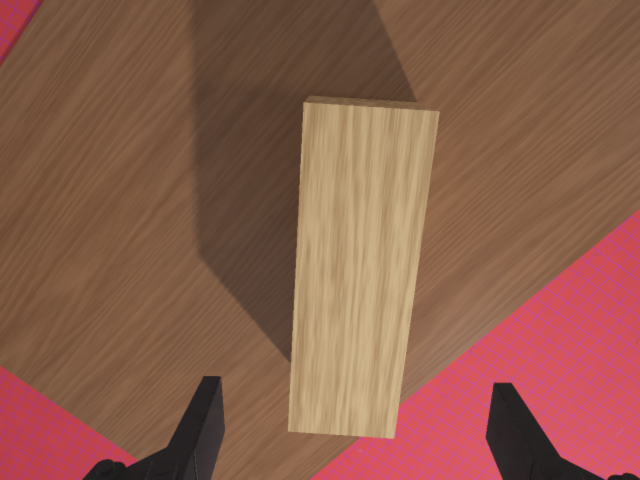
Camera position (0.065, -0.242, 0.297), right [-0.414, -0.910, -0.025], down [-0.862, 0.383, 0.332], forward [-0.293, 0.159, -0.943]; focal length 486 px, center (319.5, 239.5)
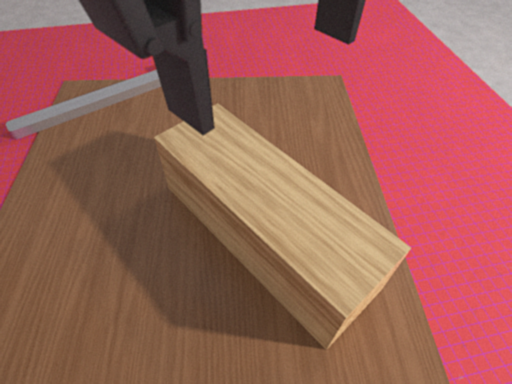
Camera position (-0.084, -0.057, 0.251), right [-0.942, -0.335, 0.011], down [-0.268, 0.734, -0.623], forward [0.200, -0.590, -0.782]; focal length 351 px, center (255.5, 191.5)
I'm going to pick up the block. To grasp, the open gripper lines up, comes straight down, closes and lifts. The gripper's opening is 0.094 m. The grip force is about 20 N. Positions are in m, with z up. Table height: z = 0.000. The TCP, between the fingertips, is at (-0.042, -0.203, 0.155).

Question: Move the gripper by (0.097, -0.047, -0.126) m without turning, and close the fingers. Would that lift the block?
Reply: No.
